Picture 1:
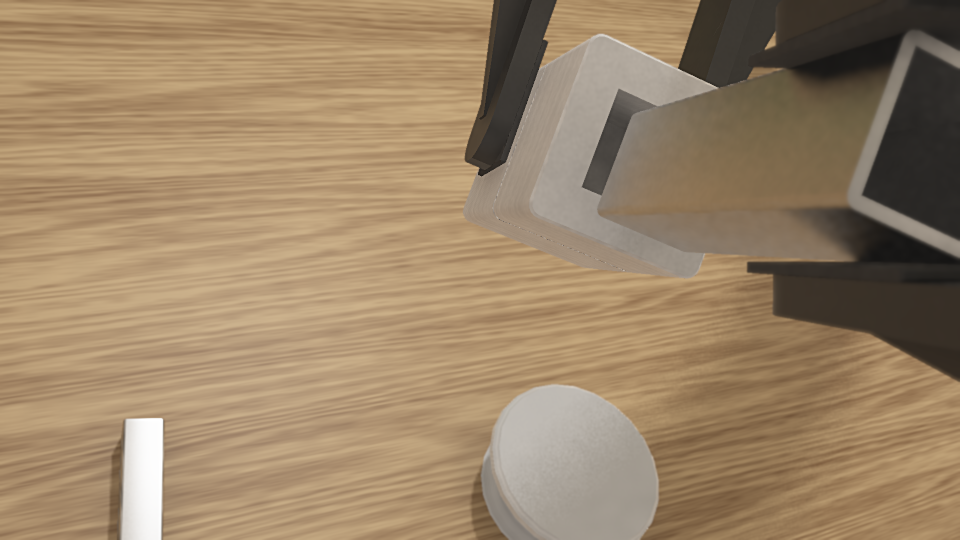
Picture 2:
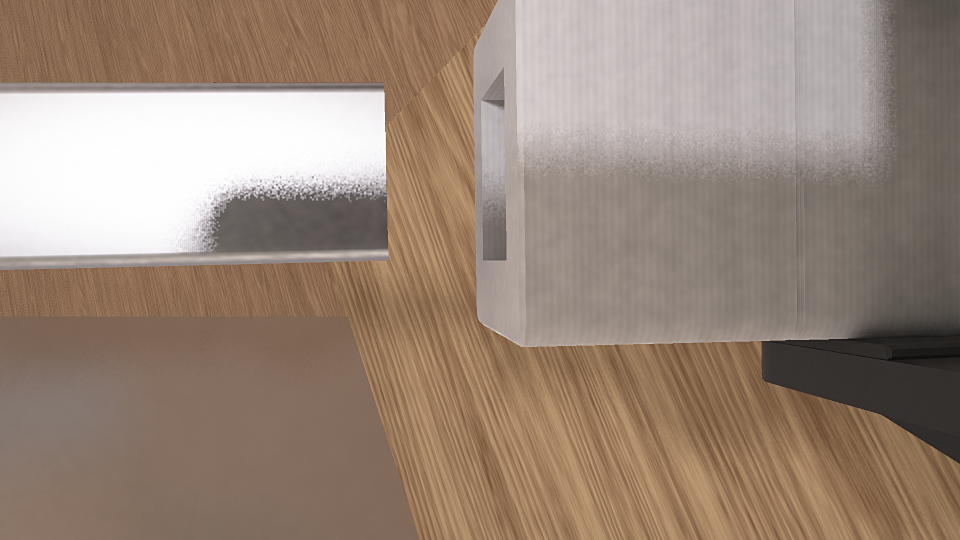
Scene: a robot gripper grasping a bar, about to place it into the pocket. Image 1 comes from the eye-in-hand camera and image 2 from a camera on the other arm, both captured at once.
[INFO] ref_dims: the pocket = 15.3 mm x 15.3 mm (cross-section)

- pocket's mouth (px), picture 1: [646, 158]
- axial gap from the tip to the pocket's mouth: 9 mm
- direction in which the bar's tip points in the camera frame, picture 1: [-0.24, -0.04, 0.97]
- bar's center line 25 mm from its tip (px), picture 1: [760, 172]
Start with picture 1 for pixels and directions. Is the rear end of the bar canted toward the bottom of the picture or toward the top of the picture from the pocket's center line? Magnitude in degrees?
down, 0.5 degrees
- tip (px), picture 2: [385, 177]
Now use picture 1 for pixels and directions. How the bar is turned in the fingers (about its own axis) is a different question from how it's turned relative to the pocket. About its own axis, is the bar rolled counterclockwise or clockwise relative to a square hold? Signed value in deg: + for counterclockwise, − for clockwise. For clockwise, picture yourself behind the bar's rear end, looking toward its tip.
-21.3
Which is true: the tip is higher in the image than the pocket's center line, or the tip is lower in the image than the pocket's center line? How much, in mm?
lower, 4 mm
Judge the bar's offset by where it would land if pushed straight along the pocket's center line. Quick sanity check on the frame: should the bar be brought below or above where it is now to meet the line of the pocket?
Above
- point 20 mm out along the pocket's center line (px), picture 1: [711, 145]
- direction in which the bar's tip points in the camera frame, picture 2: [0.99, -0.03, 0.11]
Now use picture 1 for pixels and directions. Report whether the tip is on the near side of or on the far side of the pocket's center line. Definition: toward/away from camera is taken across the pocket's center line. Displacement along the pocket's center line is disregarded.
near side
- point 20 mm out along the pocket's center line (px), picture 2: [258, 173]
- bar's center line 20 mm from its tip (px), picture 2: [157, 181]
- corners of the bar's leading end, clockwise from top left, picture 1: [634, 109], [728, 153], [690, 254], [594, 214]
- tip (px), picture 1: [662, 183]
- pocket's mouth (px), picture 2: [492, 172]
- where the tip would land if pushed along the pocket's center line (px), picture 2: [486, 177]
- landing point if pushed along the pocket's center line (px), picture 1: [635, 186]
